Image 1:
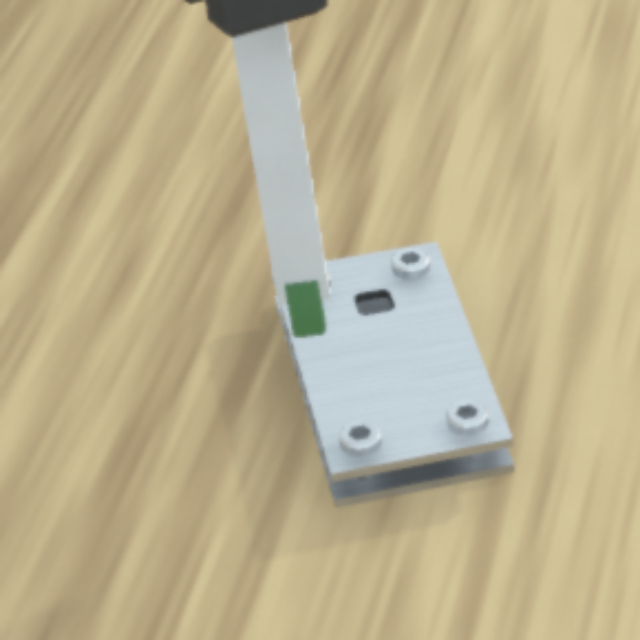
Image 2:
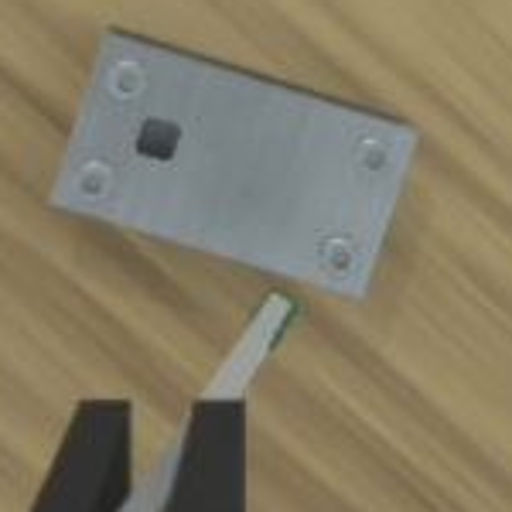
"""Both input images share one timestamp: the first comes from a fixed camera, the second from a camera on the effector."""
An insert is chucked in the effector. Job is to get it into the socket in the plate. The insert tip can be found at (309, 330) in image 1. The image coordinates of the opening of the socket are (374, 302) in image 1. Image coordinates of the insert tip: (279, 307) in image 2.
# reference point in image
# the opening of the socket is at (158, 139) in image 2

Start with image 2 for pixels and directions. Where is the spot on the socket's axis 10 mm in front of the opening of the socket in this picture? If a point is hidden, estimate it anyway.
(153, 159)
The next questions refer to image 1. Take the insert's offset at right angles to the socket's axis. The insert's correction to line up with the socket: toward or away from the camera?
Away
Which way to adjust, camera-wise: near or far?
Far.
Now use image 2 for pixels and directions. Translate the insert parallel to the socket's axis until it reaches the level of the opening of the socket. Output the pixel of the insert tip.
(276, 265)
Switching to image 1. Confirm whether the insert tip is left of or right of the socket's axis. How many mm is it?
left, 10.1 mm
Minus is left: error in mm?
-10.1 mm
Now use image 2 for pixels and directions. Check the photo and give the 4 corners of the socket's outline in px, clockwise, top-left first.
(146, 116), (181, 127), (169, 161), (134, 150)
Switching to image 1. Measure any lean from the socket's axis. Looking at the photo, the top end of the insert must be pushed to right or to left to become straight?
right
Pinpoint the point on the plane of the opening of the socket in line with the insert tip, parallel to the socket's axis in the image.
(320, 410)
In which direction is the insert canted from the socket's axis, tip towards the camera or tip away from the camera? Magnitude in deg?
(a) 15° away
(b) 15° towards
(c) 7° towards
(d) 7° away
b
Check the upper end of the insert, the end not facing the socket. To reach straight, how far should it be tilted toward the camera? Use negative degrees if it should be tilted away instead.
15°
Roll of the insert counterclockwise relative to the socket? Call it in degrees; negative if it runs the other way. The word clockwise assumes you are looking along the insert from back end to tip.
-9
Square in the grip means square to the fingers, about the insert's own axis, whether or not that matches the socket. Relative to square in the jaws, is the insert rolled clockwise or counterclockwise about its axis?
clockwise
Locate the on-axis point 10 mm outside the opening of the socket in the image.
(369, 251)
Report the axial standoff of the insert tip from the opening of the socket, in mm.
15.6 mm
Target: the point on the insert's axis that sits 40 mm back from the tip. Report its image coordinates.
(264, 64)
